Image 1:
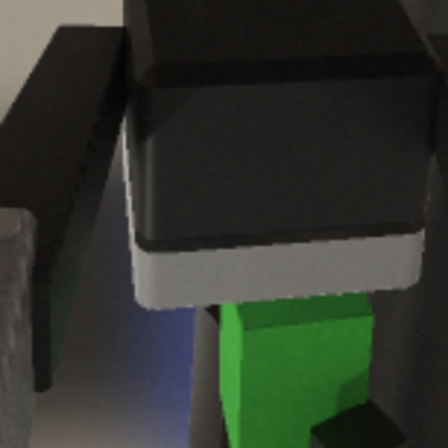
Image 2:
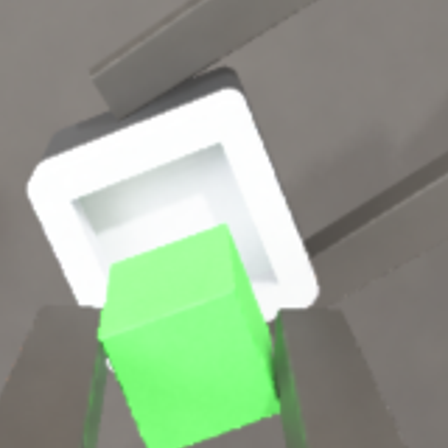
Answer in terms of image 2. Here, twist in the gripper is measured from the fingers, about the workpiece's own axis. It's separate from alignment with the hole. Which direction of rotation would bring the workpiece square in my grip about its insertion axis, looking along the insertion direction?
Clockwise
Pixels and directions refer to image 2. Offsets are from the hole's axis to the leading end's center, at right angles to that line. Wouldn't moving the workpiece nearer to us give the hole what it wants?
Yes
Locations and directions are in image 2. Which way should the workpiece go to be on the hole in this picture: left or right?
left
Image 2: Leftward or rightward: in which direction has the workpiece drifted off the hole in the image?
Rightward
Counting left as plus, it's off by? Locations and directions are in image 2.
-2.0 mm
